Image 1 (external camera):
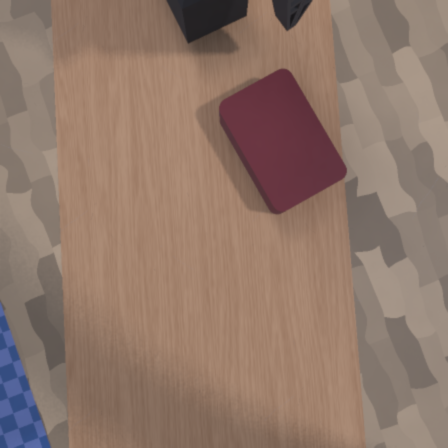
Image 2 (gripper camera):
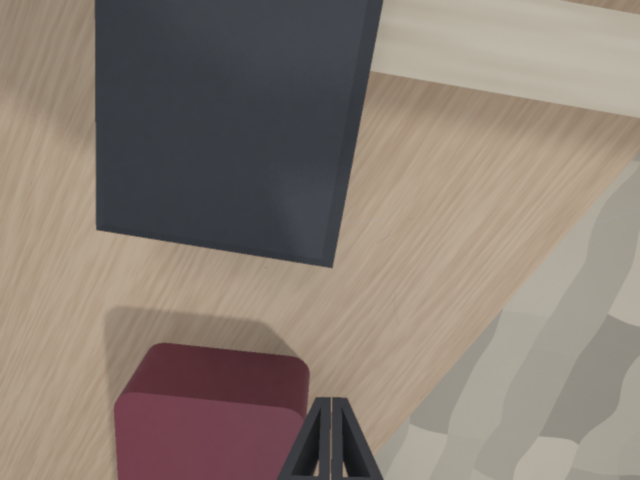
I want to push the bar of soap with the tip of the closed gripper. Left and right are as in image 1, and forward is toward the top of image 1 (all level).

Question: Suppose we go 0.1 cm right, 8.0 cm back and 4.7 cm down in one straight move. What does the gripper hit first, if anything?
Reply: The bar of soap
